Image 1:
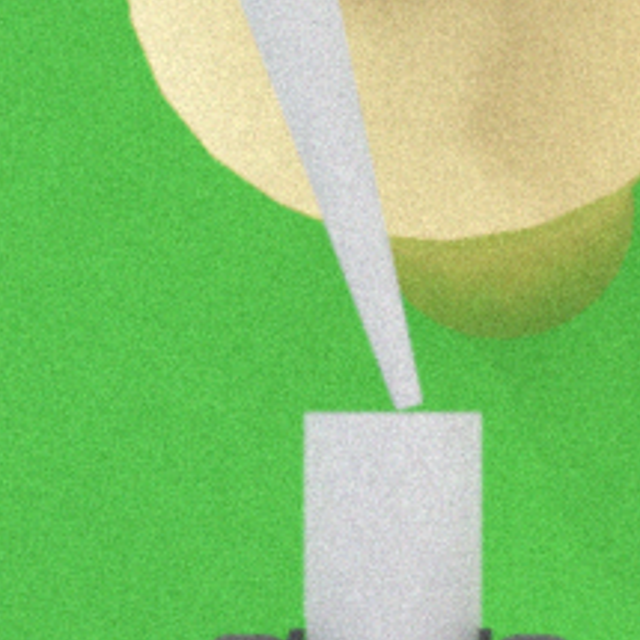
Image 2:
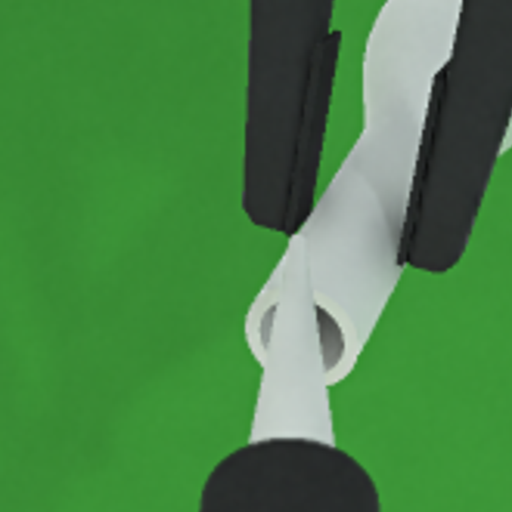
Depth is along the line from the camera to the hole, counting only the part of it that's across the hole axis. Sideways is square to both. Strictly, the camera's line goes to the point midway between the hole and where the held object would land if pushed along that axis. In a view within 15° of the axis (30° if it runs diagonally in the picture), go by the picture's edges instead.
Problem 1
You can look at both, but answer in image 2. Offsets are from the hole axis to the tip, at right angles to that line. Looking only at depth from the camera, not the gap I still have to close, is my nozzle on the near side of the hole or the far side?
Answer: It's on the near side.
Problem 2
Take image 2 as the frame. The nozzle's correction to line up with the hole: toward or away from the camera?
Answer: Away
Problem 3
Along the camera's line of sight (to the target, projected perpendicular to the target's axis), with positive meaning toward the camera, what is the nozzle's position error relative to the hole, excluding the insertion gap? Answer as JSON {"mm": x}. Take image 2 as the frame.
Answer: {"mm": 9}
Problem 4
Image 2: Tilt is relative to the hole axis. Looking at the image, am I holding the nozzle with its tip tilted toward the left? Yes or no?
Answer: Yes
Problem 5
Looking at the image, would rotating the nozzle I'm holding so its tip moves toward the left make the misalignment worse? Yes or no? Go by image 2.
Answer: Yes
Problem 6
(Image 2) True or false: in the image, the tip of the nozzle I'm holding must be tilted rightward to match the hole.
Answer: True
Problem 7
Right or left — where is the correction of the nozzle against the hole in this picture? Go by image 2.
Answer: Right
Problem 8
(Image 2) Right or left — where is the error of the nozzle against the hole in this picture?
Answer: Left
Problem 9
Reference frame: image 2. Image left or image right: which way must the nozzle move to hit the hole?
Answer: Image right
